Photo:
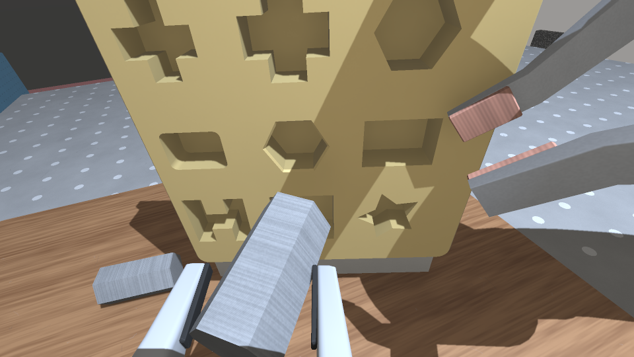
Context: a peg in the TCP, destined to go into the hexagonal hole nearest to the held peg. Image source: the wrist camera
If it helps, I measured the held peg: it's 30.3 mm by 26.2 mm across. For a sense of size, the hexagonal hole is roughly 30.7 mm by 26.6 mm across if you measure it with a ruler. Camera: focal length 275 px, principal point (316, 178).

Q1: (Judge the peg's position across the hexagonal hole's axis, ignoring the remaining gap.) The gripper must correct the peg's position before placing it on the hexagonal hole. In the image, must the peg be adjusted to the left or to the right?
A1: To the left
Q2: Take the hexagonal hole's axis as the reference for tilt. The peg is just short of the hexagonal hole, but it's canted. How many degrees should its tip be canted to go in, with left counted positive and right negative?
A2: +17°
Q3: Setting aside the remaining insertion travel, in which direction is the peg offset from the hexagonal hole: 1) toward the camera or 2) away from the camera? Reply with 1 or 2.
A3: 2
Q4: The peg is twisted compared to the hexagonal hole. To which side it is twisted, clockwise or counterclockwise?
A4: Clockwise
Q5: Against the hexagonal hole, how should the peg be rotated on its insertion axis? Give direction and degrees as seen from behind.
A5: Anticlockwise 5°
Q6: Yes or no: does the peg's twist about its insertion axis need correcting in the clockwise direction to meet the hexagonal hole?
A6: No
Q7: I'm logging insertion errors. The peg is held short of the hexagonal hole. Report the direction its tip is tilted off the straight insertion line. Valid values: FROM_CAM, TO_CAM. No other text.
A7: TO_CAM
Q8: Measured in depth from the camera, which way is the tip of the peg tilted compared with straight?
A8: Toward the camera
